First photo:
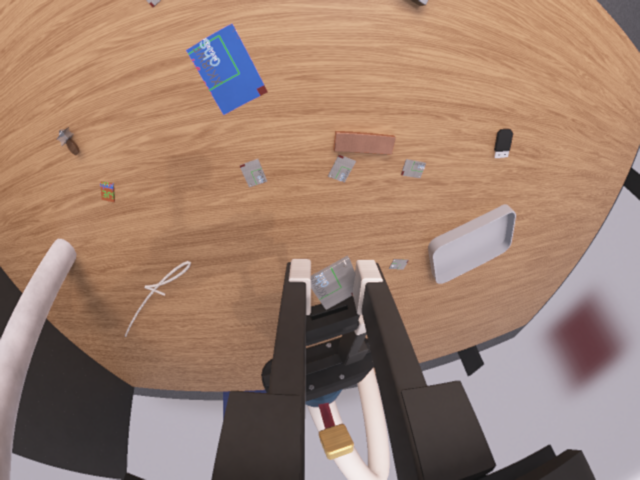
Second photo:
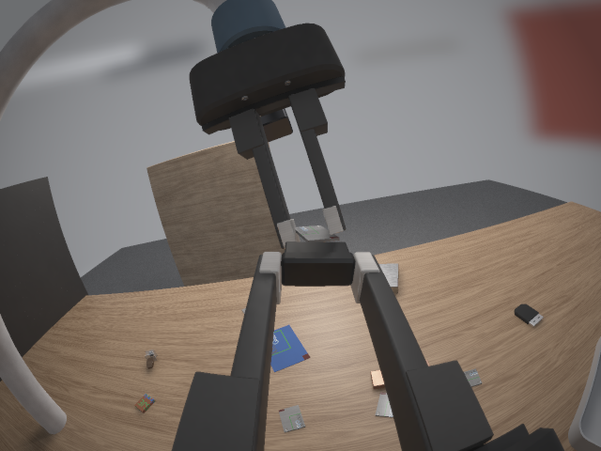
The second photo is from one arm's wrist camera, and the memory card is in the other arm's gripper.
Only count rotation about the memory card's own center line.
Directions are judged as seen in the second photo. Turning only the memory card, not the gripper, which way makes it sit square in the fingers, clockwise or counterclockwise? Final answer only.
counterclockwise

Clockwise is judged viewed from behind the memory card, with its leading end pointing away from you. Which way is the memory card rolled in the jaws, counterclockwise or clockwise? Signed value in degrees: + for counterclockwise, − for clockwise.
22

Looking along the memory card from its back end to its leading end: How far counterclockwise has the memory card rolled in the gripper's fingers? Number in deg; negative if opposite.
22
